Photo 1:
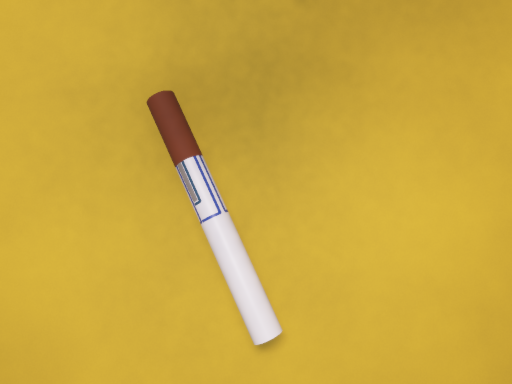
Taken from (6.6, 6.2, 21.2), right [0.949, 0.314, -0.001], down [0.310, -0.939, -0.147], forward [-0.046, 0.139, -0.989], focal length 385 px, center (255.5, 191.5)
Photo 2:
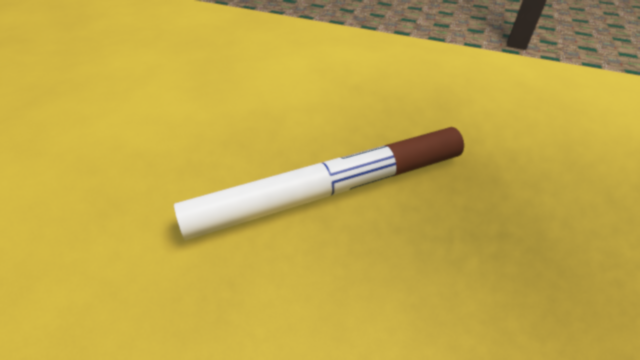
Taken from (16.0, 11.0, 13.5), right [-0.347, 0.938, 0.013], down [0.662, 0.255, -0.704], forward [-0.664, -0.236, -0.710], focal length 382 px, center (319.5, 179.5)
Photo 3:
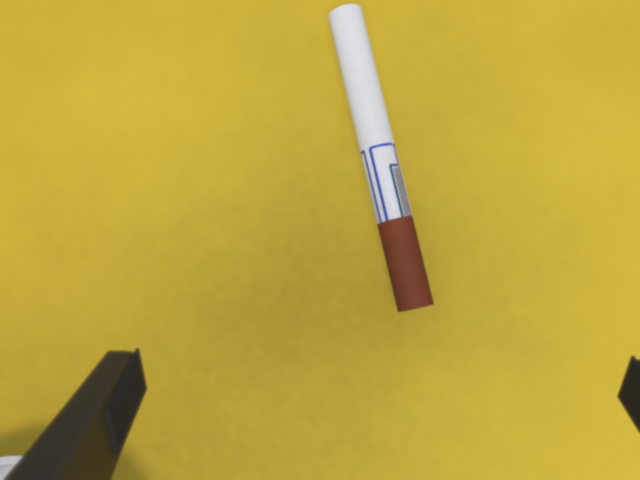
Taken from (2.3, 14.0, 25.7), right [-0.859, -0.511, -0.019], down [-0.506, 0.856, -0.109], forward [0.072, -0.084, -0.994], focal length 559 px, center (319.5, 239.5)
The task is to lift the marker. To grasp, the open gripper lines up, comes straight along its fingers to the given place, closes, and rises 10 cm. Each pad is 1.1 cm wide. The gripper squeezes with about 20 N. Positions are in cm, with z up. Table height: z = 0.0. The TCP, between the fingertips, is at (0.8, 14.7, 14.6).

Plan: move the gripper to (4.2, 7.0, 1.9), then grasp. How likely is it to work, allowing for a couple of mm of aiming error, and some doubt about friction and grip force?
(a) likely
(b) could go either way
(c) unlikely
c

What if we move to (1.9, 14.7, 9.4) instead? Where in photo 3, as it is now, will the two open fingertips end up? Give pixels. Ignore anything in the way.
(170, 326) and (493, 331)

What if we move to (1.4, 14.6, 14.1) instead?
(126, 345) and (582, 352)

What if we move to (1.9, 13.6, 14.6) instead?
(125, 287) and (597, 293)

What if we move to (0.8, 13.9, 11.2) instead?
(203, 324) and (566, 329)

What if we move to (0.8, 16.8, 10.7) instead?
(151, 419) and (507, 425)

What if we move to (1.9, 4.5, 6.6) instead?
(344, 72) and (610, 74)

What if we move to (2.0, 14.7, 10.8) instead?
(153, 327) and (507, 332)
